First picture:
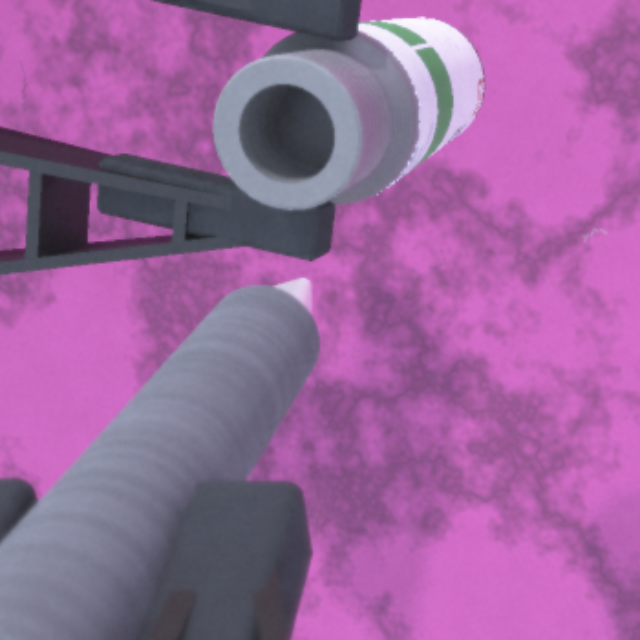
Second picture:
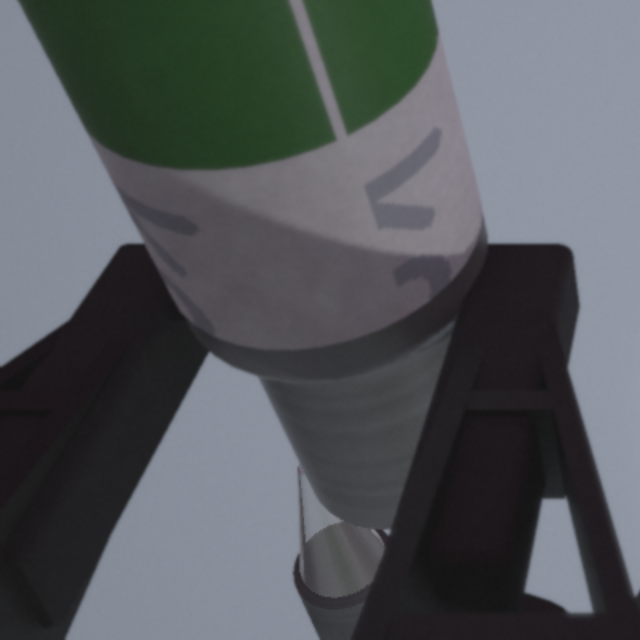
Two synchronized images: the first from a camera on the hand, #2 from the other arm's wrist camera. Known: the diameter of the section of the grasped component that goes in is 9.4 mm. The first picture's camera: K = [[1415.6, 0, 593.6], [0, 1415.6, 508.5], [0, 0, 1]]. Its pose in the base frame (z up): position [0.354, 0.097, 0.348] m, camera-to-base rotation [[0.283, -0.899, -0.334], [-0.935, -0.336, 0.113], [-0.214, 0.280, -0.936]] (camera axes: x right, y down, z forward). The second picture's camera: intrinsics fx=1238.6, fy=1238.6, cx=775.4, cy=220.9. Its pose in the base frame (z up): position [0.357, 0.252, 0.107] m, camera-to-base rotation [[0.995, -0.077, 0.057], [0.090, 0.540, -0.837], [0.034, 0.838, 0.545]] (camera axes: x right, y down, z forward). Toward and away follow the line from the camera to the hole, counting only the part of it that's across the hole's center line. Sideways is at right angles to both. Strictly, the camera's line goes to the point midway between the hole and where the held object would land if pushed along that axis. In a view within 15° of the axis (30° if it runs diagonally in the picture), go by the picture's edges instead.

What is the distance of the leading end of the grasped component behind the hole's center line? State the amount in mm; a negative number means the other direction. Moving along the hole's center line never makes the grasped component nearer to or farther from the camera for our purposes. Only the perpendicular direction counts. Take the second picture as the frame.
13
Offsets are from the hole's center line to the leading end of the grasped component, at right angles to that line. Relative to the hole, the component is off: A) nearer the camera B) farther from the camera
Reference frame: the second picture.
B
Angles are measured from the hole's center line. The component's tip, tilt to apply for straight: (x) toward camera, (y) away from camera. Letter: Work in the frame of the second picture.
y
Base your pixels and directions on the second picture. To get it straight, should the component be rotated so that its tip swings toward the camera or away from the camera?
Away from the camera
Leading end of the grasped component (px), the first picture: (303, 286)
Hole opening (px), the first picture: (286, 134)
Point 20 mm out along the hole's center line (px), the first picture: (241, 151)
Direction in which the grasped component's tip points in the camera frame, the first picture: [0.01, -0.41, 0.91]
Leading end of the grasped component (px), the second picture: (307, 467)
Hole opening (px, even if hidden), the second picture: (408, 448)
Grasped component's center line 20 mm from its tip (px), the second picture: (344, 563)
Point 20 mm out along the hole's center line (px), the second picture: (451, 562)
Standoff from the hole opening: 12 mm
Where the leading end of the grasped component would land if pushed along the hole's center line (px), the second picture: (271, 393)
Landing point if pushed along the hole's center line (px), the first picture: (326, 266)
